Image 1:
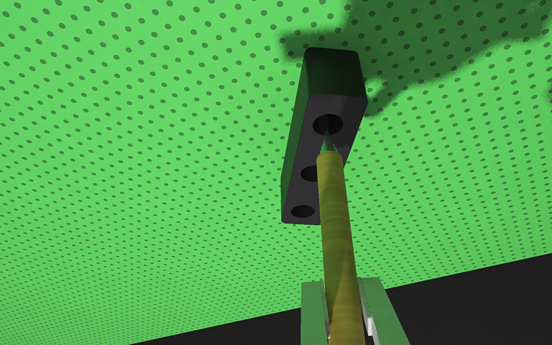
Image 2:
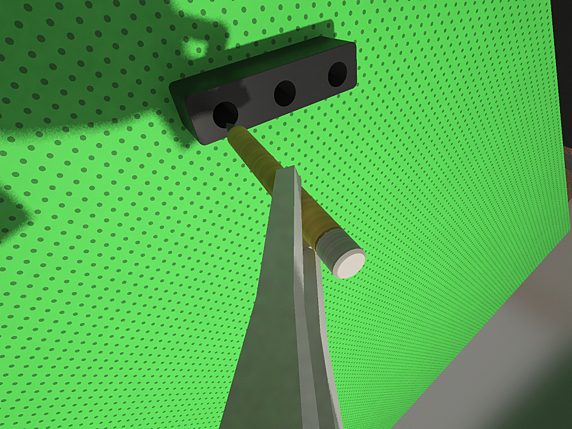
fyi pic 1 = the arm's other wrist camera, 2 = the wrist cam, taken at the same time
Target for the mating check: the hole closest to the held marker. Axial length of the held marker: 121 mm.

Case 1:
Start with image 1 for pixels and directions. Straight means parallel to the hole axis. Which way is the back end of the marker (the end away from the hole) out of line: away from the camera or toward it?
Toward it
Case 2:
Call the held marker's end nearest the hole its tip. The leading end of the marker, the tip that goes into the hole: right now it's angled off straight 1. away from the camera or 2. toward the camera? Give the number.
1
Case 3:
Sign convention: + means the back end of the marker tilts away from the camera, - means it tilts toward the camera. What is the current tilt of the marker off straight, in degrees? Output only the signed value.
-4
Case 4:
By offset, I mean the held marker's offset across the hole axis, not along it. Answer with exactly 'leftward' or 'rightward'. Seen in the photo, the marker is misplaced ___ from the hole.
leftward
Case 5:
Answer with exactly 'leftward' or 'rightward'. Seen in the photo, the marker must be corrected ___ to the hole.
rightward
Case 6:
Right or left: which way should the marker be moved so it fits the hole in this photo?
right
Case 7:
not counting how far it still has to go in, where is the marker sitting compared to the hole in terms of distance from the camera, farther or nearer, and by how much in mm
nearer, 3.2 mm
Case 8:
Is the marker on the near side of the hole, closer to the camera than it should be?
Yes
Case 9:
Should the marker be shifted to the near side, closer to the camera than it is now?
No
